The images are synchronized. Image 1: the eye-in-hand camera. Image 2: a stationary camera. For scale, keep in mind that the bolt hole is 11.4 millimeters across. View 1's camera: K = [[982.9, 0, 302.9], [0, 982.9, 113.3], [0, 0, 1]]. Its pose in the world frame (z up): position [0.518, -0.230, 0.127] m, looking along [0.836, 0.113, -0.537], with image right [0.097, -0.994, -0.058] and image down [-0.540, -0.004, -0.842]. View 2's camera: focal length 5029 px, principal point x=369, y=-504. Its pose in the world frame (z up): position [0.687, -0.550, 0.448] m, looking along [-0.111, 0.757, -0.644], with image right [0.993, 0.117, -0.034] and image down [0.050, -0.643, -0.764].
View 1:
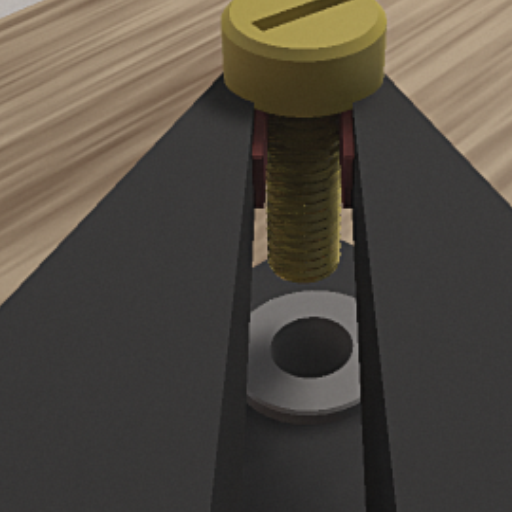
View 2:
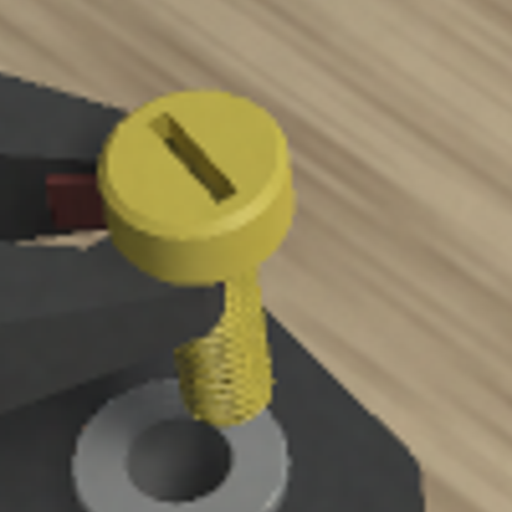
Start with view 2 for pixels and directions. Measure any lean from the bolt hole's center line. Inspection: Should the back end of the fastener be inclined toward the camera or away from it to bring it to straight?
The back end should be inclined 3° away from the camera.
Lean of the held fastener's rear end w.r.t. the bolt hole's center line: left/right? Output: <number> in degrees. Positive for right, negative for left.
-2
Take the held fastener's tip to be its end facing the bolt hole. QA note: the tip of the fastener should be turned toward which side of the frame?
Left
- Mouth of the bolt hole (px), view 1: x=311, y=346
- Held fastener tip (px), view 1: x=303, y=259
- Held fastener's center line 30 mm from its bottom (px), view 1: x=303, y=73
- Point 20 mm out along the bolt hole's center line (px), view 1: x=303, y=233
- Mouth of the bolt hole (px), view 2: x=179, y=460
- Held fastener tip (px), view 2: x=227, y=390
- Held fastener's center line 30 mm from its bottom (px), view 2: x=200, y=210
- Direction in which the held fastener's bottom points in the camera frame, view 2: [0.07, 0.72, 0.69]
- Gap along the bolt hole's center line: 10.7 mm
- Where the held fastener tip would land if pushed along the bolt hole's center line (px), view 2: x=232, y=456
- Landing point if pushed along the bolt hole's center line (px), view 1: x=308, y=317
